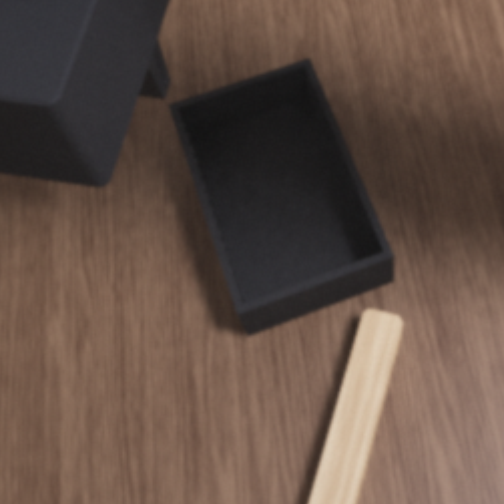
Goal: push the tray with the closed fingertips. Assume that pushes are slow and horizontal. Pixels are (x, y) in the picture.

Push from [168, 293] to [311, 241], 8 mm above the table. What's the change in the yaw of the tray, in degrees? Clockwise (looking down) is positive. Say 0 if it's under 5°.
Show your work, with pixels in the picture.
In the picture, it goes mostly right.
The center of mass is at [281, 196]. Projected to the push's height, it's at [282, 200].
The push's line passes below the center of mass.
Pushing right, below the center of mass, turns it counterclockwise.
Answer: -35
